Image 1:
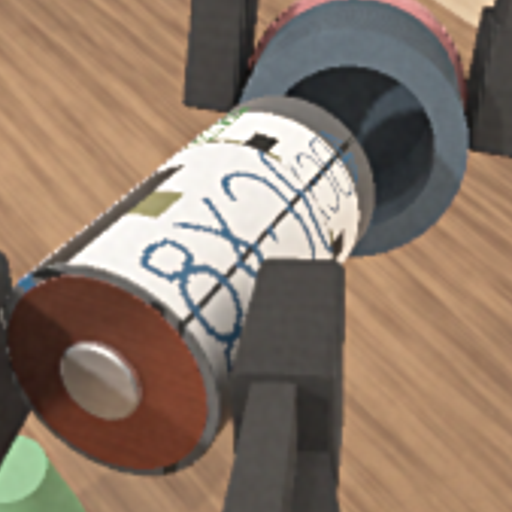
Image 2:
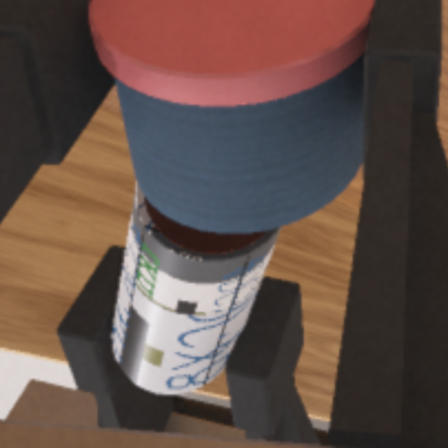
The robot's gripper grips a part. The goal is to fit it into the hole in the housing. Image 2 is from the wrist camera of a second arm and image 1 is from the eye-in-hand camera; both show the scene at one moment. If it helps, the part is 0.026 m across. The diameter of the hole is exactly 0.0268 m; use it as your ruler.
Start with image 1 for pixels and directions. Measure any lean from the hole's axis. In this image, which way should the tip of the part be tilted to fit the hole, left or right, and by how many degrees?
Left, 16 degrees

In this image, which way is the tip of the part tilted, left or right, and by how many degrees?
Right, 16 degrees

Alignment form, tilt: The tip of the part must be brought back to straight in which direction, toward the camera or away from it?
The tip must be brought back 6° away from the camera.

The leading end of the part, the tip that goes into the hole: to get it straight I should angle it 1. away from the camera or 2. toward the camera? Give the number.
1

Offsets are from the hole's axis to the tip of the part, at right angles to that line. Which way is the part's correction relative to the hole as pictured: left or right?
Right
